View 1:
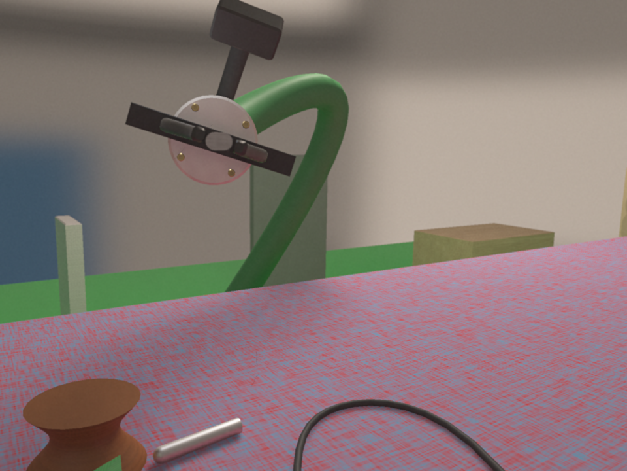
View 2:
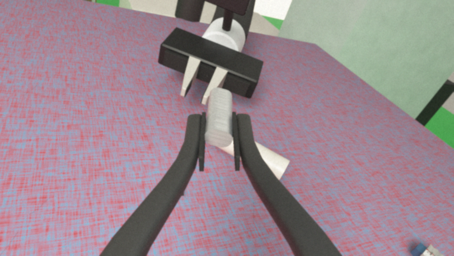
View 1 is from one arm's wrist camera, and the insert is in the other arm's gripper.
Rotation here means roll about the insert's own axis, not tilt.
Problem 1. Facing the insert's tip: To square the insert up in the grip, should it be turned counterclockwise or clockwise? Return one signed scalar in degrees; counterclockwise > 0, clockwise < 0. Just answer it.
-17

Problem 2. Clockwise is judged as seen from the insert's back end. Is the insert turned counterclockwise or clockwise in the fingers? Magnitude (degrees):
clockwise, 17 degrees

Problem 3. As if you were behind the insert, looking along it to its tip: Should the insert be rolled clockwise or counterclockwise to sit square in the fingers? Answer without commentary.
counterclockwise

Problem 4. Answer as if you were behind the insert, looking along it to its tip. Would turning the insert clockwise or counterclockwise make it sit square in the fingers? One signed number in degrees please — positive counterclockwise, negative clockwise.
17
